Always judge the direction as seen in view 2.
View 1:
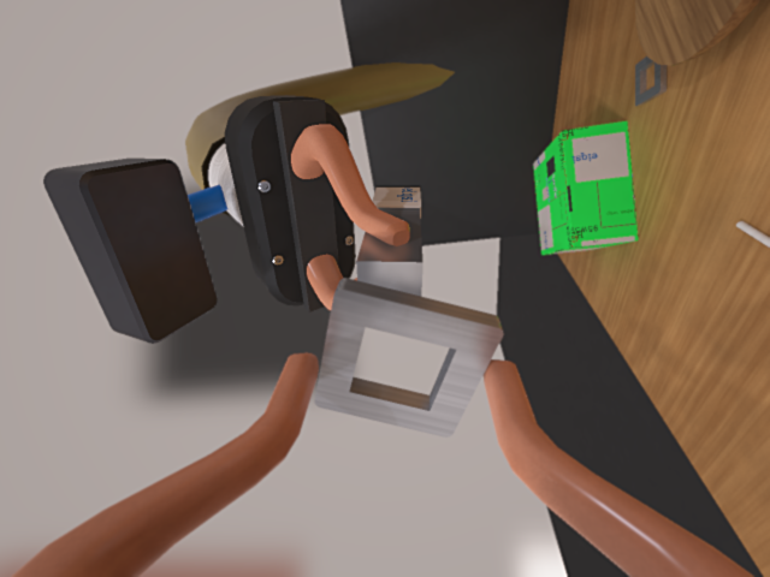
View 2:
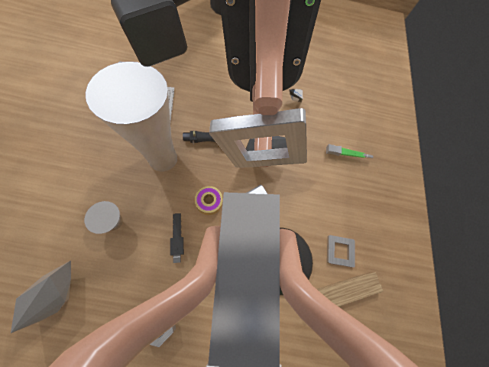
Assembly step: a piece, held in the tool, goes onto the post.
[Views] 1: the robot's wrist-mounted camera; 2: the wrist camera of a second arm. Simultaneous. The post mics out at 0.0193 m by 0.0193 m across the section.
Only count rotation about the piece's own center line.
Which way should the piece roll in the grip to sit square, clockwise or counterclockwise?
Clockwise
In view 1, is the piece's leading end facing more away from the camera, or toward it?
Away
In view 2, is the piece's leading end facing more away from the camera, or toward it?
Toward
